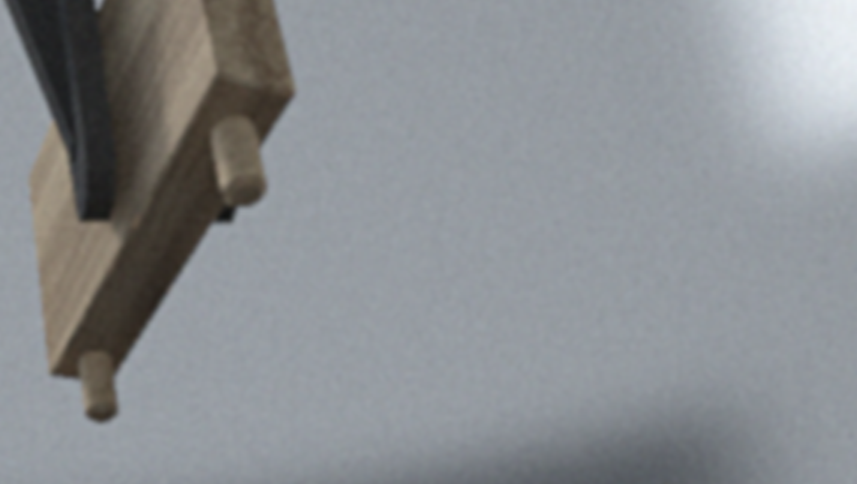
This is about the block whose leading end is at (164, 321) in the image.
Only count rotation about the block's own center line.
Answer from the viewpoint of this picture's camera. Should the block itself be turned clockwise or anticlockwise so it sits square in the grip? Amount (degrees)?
13.8° anticlockwise
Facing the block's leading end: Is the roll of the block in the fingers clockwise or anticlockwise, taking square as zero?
clockwise
